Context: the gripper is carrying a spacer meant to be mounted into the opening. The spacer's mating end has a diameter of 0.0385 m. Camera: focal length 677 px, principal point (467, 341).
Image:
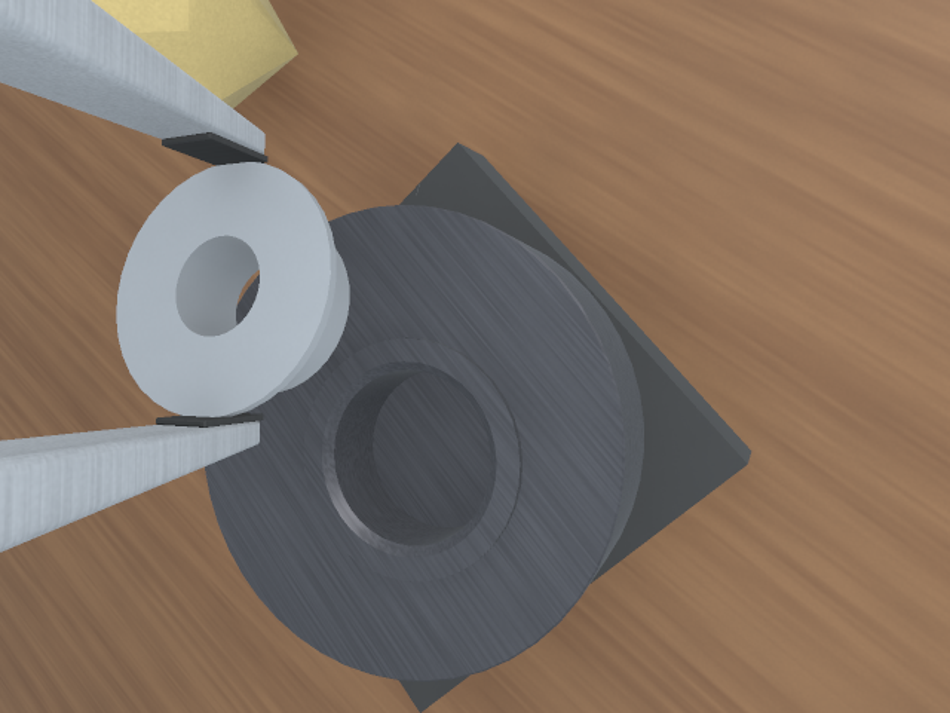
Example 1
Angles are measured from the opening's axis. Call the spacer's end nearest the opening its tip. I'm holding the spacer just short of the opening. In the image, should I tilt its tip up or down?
Up

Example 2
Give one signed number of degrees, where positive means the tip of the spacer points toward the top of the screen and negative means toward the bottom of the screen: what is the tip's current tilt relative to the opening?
-9.3
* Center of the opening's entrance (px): (404, 458)
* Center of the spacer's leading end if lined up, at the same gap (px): (379, 466)
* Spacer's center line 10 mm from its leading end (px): (243, 295)
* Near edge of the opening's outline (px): (487, 458)
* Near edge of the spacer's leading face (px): (349, 299)
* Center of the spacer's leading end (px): (273, 307)
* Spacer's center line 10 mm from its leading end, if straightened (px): (242, 303)
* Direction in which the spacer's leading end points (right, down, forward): [0.36, 0.19, 0.91]
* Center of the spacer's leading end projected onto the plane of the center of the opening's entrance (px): (303, 310)

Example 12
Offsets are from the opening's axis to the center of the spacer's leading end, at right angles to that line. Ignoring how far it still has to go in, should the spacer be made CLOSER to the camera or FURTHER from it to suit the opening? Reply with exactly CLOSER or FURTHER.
CLOSER
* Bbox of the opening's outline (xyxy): [329, 370, 487, 548]

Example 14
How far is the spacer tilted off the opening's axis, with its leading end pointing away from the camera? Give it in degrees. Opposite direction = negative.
1.2
